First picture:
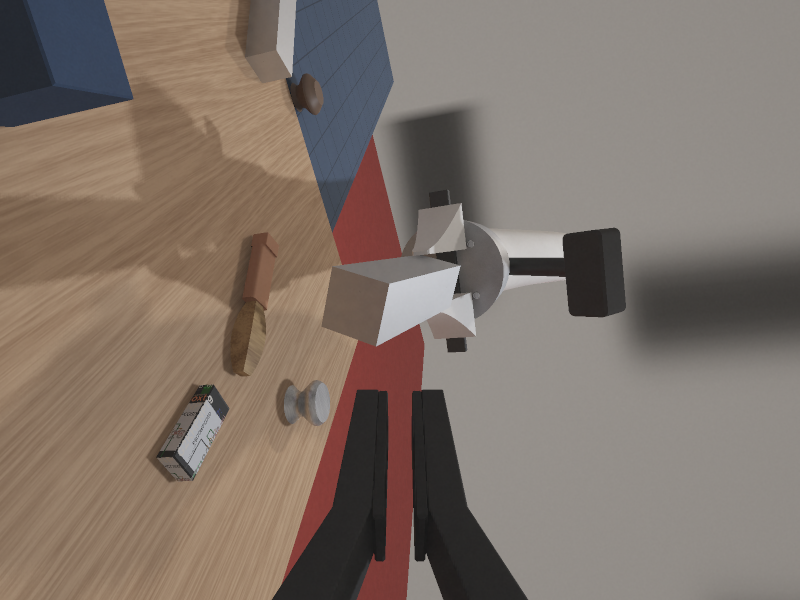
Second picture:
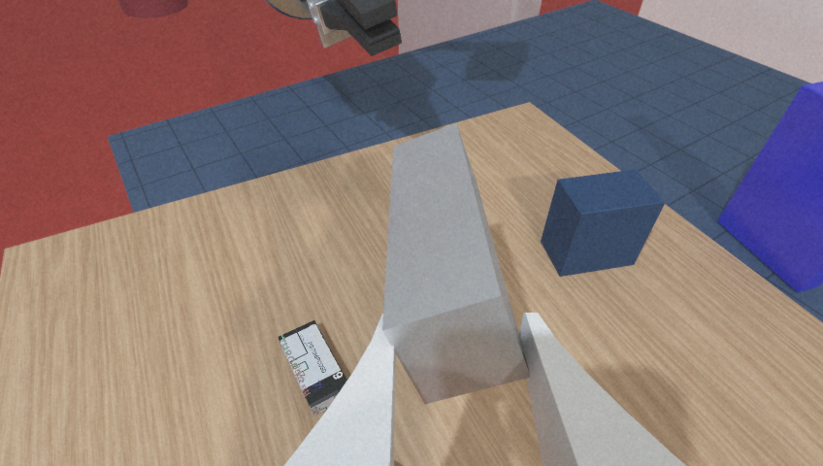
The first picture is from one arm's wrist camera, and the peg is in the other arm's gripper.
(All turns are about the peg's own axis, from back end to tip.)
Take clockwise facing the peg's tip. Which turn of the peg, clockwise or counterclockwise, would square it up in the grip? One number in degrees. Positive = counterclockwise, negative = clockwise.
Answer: 21.1
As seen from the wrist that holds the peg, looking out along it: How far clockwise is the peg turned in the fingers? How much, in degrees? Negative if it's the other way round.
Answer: -21.1
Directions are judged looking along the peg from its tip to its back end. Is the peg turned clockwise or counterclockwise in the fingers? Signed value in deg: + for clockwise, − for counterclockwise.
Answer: 21.1
